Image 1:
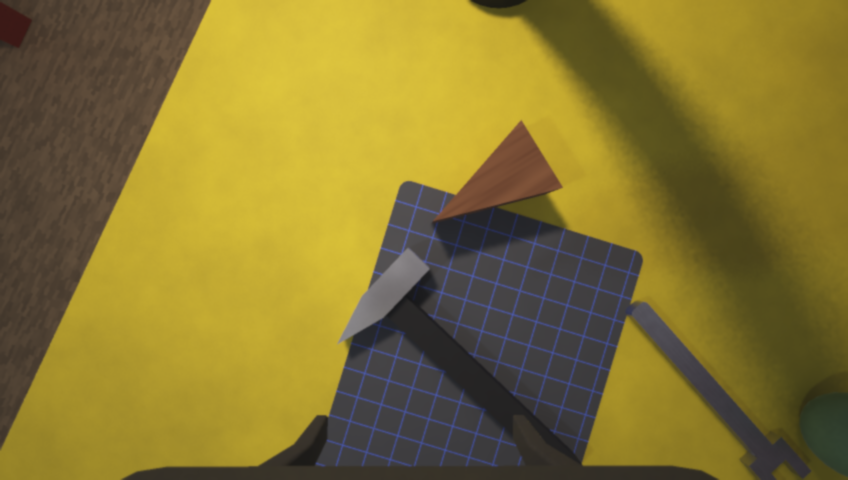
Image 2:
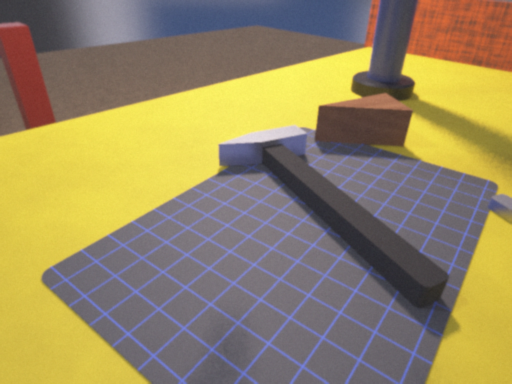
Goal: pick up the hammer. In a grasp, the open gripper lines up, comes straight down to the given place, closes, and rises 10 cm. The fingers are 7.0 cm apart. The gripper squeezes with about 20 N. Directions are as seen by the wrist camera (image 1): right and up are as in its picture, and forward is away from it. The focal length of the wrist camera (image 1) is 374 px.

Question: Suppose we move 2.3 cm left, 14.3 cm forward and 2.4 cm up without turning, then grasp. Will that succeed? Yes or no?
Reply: Yes

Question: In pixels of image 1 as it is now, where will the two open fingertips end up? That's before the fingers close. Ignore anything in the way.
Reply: [345, 301] and [437, 301]

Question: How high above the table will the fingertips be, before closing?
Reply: 1.2 cm

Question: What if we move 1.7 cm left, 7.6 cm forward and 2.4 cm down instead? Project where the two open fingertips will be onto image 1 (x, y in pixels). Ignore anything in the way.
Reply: [331, 403] and [452, 403]

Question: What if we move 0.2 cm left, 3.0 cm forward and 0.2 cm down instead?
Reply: [340, 398] and [492, 398]

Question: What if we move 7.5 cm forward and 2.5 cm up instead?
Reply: [361, 318] and [482, 319]

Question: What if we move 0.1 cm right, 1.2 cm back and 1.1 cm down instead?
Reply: [322, 477] and [524, 477]
